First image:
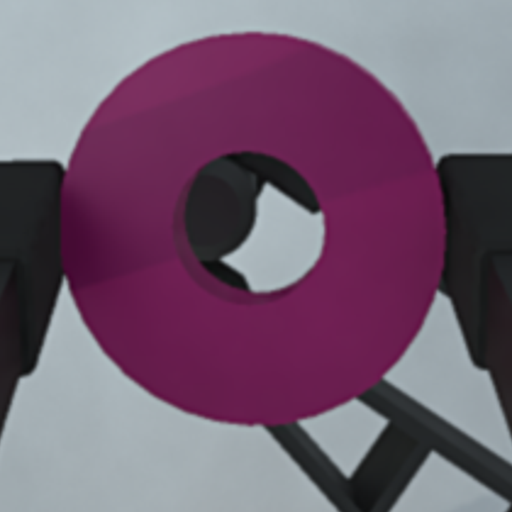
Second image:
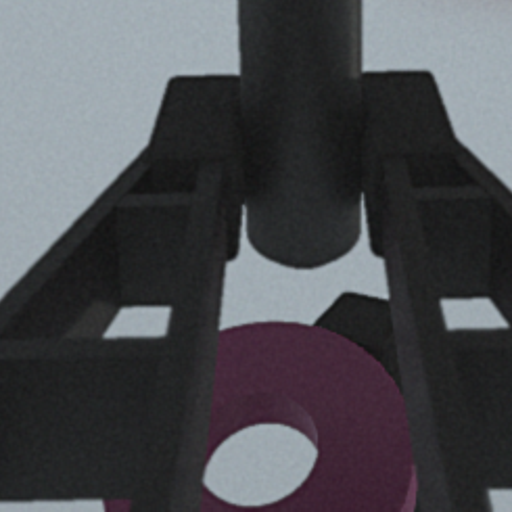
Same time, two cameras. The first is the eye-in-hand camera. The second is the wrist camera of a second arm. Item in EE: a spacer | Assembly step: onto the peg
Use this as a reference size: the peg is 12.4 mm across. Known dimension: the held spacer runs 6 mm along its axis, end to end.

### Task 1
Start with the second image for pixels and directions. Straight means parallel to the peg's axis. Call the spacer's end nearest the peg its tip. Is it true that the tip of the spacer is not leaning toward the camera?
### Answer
No

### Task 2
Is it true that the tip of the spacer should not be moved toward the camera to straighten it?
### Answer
Yes

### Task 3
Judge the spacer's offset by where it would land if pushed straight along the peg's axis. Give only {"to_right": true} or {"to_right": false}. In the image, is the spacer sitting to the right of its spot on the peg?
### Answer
{"to_right": false}

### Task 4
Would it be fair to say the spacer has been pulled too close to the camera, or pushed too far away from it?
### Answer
pulled

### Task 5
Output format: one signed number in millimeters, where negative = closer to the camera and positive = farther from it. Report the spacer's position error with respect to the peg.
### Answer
-3

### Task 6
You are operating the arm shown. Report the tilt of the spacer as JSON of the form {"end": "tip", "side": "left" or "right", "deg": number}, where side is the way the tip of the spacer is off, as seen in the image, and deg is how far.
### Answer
{"end": "tip", "side": "left", "deg": 6}

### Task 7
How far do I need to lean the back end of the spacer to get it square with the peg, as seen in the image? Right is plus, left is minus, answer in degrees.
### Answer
-6°
